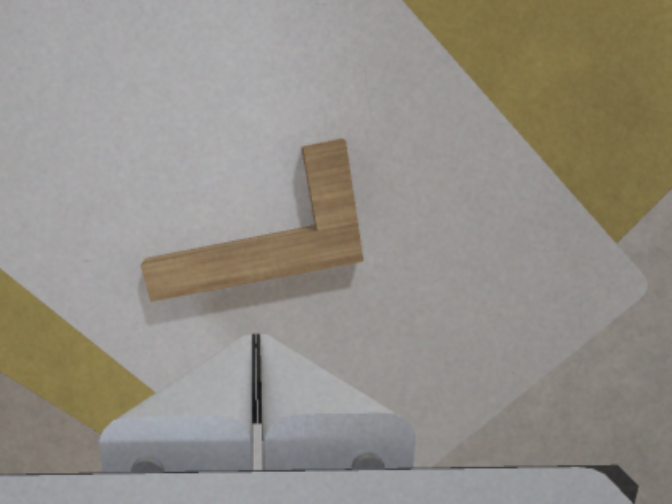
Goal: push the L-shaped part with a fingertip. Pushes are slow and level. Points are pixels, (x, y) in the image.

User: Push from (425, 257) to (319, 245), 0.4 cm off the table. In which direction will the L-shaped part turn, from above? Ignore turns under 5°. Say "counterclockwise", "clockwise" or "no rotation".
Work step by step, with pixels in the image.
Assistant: In the image, it goes mostly left.
The center of mass is at (272, 240).
The push's line passes through the center of mass.
Pushing left, through the center of mass, slides it with almost no turn.
Answer: no rotation
